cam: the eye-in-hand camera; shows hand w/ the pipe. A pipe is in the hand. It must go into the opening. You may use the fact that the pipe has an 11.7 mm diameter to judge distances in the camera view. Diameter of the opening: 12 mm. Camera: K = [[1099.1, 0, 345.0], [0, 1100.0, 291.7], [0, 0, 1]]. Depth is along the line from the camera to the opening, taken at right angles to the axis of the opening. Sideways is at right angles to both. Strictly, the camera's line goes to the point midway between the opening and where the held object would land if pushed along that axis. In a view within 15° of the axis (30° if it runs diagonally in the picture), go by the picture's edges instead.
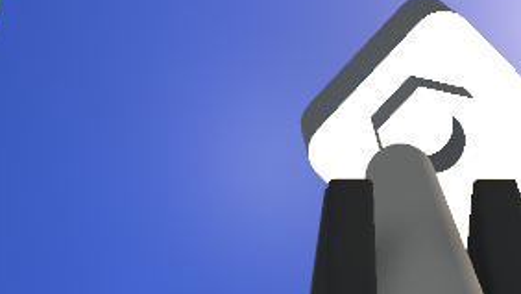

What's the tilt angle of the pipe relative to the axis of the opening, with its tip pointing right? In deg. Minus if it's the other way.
3

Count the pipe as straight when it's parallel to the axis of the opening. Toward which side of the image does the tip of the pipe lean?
Right

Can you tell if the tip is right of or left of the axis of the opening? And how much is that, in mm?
8.3 mm left

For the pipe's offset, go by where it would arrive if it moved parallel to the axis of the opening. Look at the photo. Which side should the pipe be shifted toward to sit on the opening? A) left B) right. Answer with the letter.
B

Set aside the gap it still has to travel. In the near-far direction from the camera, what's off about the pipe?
It's too near the camera.

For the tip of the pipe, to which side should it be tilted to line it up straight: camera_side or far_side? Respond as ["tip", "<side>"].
["tip", "camera_side"]
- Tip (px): (399, 178)
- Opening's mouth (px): (434, 142)
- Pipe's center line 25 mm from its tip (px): (408, 213)
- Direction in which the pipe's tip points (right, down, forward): [0.00, -0.30, 0.95]
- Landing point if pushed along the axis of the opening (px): (380, 141)
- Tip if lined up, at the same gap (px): (459, 179)
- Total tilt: 8°
